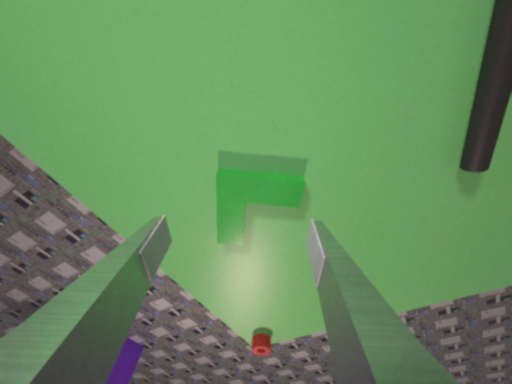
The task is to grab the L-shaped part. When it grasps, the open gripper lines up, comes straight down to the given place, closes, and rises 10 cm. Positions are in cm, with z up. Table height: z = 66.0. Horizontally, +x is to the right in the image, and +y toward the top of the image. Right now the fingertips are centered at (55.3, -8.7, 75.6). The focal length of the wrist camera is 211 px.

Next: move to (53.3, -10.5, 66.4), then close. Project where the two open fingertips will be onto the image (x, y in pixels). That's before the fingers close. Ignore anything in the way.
(190, 174) and (263, 176)

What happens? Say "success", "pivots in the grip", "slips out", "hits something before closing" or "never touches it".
hits something before closing
